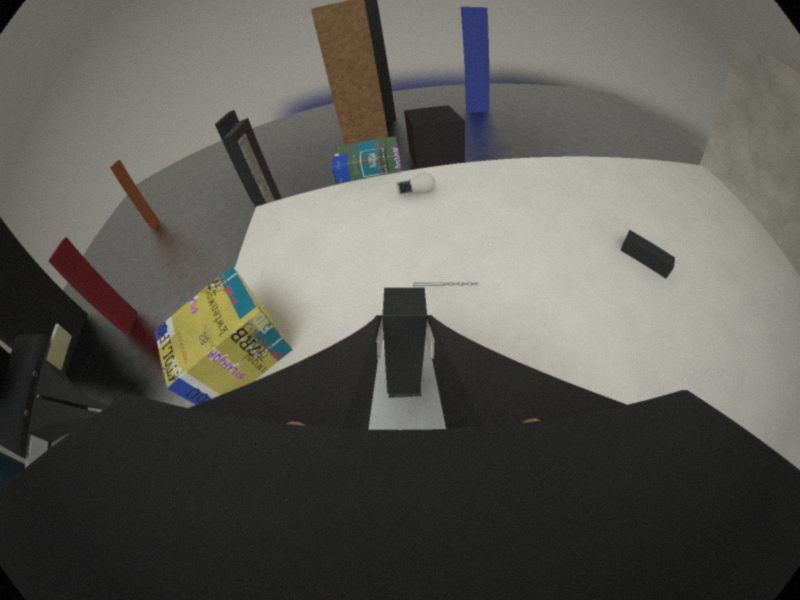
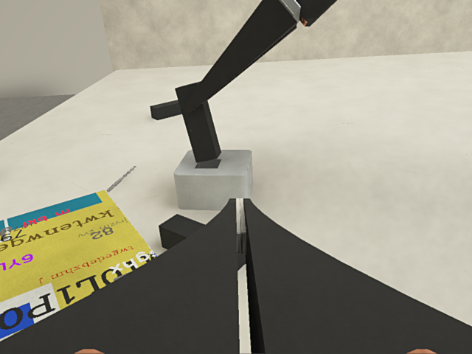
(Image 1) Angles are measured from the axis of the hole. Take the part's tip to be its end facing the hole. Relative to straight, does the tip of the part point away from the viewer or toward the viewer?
toward
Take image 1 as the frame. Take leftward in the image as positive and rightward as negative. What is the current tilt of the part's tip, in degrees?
10°
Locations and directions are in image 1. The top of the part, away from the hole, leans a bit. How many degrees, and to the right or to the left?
10° to the right
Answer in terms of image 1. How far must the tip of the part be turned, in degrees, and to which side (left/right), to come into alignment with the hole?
10 degrees, right
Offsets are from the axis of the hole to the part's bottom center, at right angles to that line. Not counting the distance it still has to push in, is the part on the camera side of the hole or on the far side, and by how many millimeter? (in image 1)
On the camera side, 1.1 mm.
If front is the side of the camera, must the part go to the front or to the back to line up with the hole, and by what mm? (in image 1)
To the back, 1.1 mm.
